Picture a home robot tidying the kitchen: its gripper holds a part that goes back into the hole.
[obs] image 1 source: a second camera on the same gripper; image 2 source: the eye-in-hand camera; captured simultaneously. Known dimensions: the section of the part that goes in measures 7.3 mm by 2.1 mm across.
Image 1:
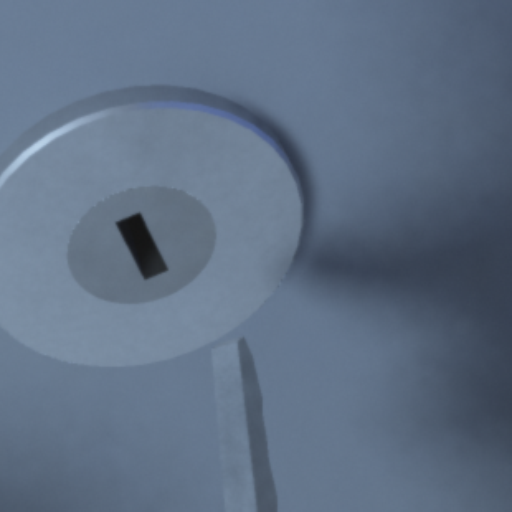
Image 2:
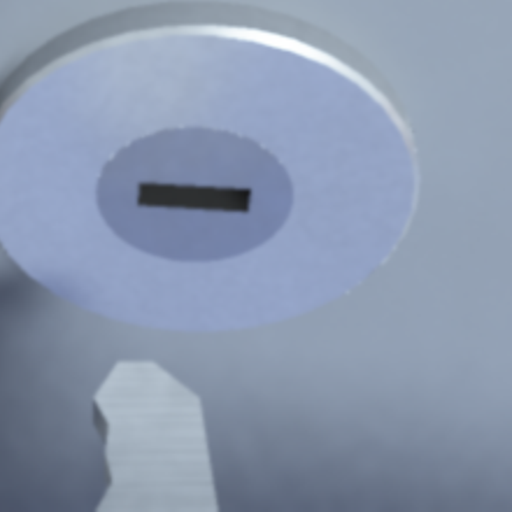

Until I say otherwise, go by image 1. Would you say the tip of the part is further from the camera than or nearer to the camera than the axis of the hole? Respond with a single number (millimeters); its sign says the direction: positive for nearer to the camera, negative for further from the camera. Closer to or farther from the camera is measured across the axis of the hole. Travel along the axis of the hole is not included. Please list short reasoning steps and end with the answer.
Image 1: leading end at [235, 349], hole at [142, 246]
Image 2: leading end at [134, 373], hole at [193, 196]
Let g be the gap along the axis, d the offset away from image 1's camera, and s the offset to the right in image 1
s ≈ 4.8 mm
In image 1 it looks 9.8 mm out along the axis: 0.68 g + 0.73 d - 0.03 s = 9.8
In image 2 it looks -4.0 mm across the axis (right is positive): -0.98 d - 0.2 s = -4.0
Solving: g = 11.3 mm, d = 3.1 mm
So: -3.1
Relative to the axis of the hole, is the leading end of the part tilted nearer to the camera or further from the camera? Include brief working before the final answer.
If it were straight, the part would be seen about 49° from end-on
It's seen about 45° from end-on
Its rear end leans 49 - 45 = 4° nearer to the camera, so its leading end points further from the camera
So: further
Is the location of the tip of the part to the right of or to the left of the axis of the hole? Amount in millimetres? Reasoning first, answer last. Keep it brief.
Leading end at [235, 349], hole at [142, 246]
Gap along the axis ≈ 11.3 mm
Pushed straight in, it lands at [202, 254]
Its miss has a component of 54.4 px to the right
Scale that way ≈ 11.34 px/mm
Offset = 54.4 / 11.34 = 4.8 mm
So: right, 4.8 mm
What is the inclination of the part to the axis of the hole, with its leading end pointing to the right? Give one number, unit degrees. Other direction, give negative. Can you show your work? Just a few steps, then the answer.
Leading end at [235, 349]
10 mm back along its center line: [247, 452]
If it were straight, that would be at [272, 452]
The difference has a component of 23.7 px to the left
At about 13.87 px/mm, that's 23.7 / 13.87 = 1.7 mm
Its rear end leans asin(1.7 / 10) = 10° that way, so its leading end points to the right
So: +10
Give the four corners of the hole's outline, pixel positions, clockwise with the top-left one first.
[114, 222], [140, 211], [168, 270], [144, 280]
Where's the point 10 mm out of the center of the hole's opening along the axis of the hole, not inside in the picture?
[166, 330]
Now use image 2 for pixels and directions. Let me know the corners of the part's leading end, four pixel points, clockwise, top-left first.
[118, 361], [152, 361], [151, 386], [116, 386]
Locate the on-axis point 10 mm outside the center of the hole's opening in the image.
[197, 317]
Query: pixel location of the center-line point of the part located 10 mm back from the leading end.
[149, 503]
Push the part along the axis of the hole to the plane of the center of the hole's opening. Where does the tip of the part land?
[136, 237]
